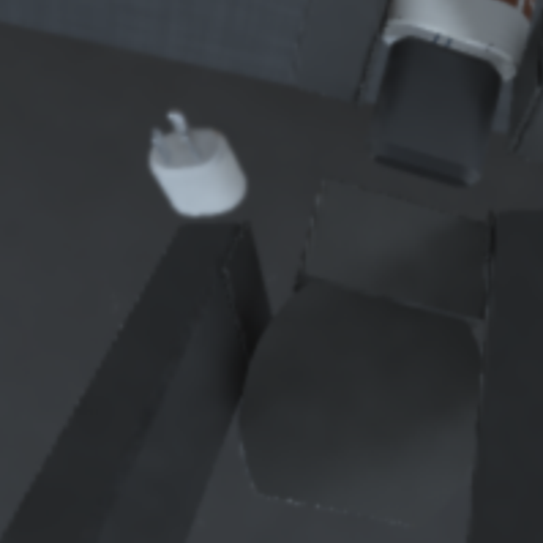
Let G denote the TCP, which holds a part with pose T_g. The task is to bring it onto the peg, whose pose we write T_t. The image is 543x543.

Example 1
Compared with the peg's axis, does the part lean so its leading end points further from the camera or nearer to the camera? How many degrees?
0 degrees
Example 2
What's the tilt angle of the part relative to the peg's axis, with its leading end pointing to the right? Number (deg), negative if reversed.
0
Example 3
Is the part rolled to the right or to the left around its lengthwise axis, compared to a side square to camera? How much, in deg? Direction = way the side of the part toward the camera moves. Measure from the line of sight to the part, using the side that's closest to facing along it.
right, 6 degrees
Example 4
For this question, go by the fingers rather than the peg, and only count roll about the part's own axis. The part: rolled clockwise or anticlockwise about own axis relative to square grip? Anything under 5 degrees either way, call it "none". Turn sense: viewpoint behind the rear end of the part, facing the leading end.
clockwise
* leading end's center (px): x=407, y=216
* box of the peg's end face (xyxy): [373, 156, 467, 187]
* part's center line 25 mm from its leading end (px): x=376, y=348
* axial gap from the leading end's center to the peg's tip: 8.8 mm
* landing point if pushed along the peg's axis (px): x=418, y=171
